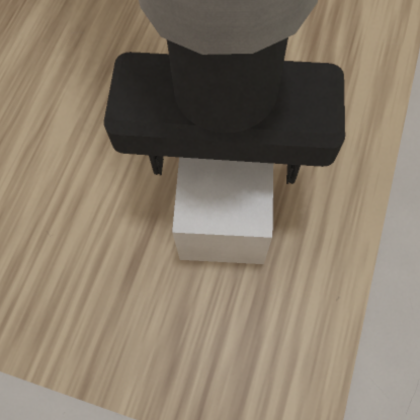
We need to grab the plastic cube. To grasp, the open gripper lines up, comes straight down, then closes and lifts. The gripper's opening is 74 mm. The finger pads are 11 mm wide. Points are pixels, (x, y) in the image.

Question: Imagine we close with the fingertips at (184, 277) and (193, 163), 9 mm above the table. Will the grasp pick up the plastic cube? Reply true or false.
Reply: true
